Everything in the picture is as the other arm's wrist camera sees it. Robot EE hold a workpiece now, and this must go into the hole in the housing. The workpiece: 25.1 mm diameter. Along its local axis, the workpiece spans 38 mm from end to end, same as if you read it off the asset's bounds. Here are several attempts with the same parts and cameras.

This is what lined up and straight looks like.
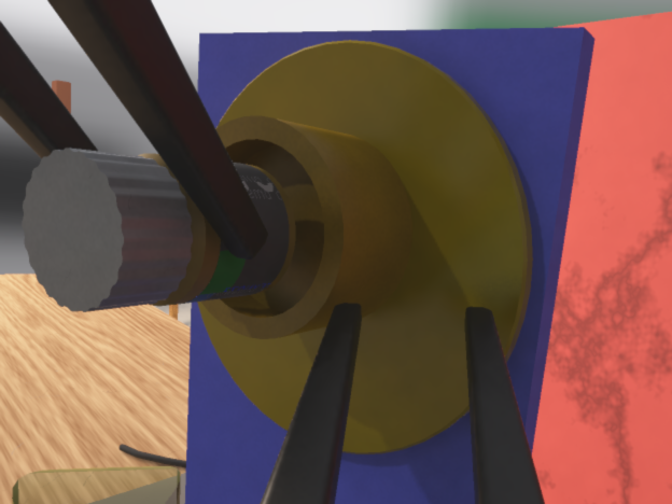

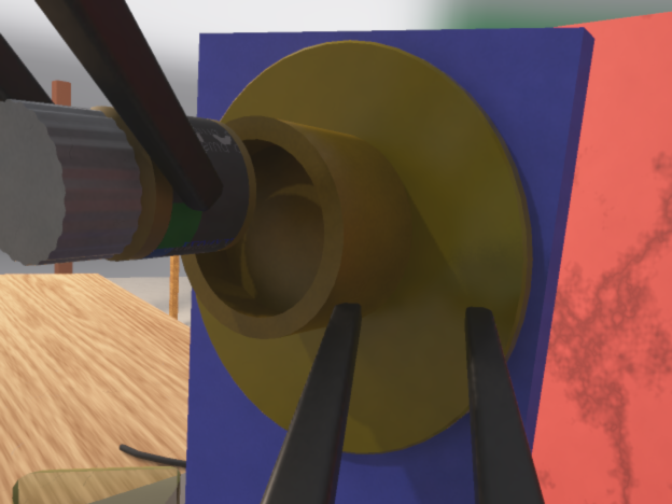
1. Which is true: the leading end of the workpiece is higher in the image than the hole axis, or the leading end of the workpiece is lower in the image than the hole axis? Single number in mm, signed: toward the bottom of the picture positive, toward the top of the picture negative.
-8.3
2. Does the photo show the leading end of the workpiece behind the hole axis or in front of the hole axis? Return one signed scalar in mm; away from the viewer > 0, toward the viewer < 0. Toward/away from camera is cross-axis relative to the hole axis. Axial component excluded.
+6.5
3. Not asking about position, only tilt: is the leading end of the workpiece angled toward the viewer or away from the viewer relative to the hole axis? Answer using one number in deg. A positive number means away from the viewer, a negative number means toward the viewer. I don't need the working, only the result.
-2
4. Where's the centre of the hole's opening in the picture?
(253, 230)
